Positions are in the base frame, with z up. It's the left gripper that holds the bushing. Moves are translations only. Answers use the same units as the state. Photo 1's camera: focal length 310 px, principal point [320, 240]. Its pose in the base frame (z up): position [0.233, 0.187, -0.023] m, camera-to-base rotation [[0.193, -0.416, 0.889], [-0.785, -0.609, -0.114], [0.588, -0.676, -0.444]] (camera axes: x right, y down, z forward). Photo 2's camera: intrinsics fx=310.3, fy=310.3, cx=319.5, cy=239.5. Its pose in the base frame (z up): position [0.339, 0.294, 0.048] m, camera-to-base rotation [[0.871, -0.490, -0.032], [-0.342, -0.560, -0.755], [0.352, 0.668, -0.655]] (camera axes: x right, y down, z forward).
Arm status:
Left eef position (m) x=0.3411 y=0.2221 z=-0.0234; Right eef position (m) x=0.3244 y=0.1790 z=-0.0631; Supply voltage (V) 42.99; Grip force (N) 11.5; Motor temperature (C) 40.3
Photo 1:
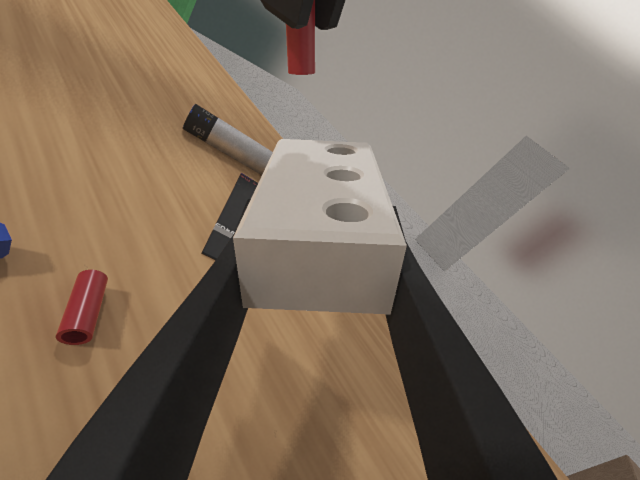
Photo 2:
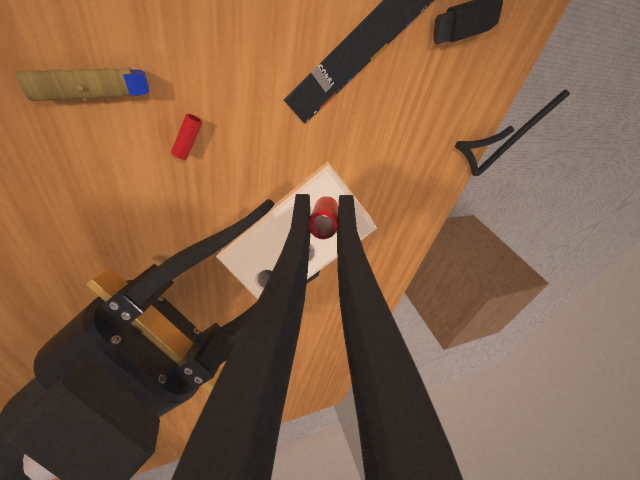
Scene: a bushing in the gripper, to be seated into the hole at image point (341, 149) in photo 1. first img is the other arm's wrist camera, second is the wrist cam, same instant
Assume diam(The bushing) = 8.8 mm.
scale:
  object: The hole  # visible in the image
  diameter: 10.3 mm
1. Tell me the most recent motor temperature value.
40.3 C
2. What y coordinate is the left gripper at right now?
0.2221
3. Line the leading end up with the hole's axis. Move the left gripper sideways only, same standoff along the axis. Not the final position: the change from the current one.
x=0.0002 y=-0.0124 z=0.0081
